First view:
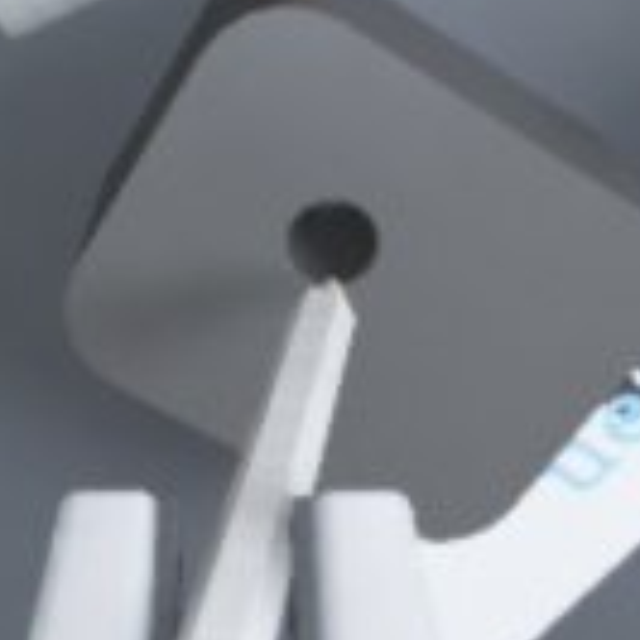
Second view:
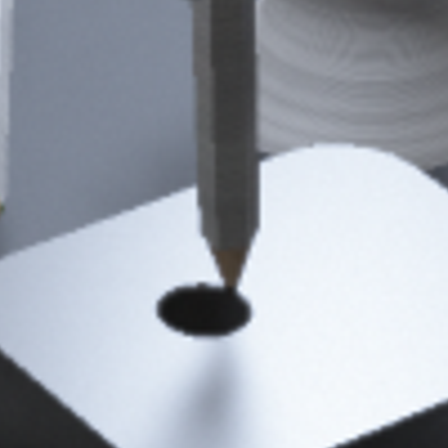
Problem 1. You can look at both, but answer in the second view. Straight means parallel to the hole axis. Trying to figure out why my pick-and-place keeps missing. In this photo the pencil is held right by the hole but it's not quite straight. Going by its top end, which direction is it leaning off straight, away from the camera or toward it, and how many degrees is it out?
Toward the camera, 8.0°
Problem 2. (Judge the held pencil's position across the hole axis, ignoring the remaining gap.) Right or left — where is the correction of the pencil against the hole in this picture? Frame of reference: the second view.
Left
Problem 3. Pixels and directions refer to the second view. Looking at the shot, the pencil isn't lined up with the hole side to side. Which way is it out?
Right
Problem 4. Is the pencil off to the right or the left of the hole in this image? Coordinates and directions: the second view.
The right
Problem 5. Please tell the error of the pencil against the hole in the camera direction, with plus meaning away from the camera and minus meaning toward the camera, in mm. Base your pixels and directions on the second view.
-0.9 mm
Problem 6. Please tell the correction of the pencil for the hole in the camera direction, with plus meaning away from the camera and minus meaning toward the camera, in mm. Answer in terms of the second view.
+0.9 mm
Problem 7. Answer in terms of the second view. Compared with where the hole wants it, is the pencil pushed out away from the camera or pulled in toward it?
Pulled in
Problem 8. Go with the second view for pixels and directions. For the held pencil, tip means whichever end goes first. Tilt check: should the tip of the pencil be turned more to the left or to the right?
left
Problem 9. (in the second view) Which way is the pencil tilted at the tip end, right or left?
Right
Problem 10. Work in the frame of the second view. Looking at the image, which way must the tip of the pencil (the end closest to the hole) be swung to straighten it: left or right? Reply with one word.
left
